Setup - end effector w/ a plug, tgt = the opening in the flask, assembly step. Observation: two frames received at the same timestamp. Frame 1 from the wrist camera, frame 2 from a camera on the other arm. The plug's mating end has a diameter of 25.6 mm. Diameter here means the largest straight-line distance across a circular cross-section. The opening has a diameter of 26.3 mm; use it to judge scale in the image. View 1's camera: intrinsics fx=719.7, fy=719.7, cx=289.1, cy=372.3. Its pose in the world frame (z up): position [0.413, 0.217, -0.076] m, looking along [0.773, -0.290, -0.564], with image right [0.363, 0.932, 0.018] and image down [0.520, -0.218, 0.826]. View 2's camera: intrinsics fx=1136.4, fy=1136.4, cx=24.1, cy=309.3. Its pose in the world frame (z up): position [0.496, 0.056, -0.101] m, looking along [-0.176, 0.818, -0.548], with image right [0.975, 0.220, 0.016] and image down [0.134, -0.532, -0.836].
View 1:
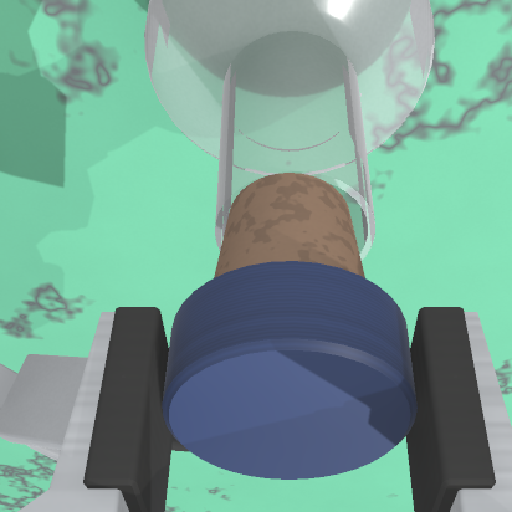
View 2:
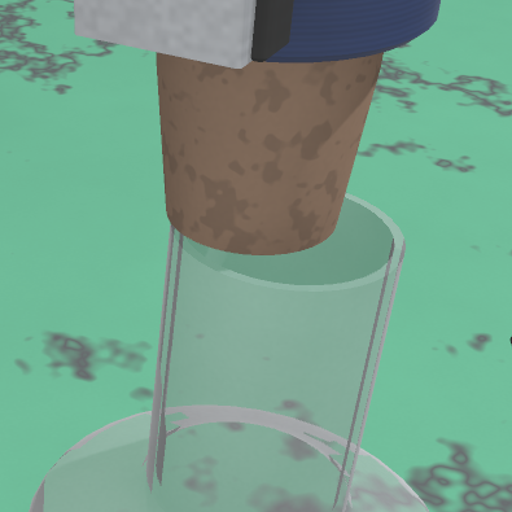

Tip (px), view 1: (289, 222)
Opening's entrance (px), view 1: (295, 235)
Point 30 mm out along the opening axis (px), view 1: (299, 371)
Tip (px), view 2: (250, 212)
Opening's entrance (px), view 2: (286, 229)
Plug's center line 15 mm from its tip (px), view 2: (262, 101)
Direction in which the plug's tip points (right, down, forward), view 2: [0.02, 0.84, 0.55]
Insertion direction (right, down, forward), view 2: [-0.02, 0.84, 0.55]
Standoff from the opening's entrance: 1.4 mm
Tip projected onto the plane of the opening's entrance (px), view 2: (249, 222)
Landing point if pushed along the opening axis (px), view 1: (289, 216)

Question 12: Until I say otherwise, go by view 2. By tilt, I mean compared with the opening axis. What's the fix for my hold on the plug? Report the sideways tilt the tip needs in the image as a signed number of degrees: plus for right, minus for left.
-2°

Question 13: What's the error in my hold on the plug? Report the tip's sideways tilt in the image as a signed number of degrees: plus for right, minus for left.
2°

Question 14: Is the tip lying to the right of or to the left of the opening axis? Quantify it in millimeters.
Left, 4.7 mm

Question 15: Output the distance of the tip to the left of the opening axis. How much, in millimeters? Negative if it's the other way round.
4.7

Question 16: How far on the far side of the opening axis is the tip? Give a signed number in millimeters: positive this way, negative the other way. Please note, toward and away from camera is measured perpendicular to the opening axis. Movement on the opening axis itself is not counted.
0.6

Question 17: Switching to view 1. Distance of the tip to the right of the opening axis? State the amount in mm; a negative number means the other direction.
-0.9

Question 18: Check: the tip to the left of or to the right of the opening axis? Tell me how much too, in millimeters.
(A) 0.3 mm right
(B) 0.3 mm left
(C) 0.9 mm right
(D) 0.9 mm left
D
